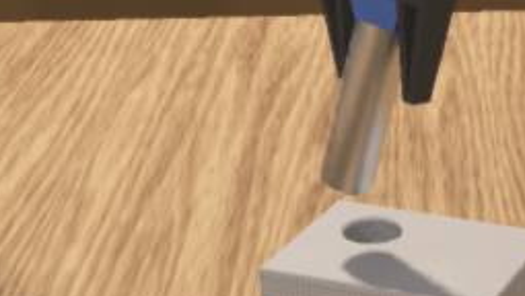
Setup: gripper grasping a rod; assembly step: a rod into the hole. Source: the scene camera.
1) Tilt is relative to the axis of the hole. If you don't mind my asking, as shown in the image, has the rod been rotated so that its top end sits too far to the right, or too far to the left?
Its top end sits 14° too far to the right.
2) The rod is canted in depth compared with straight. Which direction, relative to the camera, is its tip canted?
Away from the camera
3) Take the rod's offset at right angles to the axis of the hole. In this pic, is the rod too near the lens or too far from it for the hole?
Too near
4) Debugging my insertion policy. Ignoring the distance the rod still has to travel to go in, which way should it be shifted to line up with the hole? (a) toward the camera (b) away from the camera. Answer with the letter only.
b
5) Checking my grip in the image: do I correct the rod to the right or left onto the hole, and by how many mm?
Right, 6.0 mm
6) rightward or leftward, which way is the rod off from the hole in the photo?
leftward
